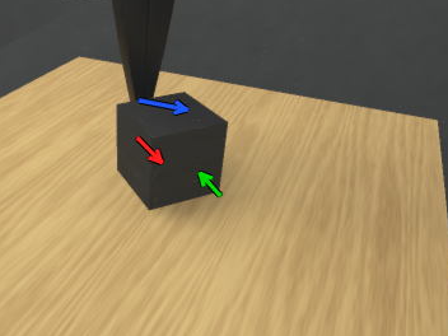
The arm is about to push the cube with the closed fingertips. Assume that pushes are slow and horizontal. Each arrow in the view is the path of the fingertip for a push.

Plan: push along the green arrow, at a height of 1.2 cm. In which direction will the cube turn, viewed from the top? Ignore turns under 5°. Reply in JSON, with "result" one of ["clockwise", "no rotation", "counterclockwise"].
{"result": "counterclockwise"}
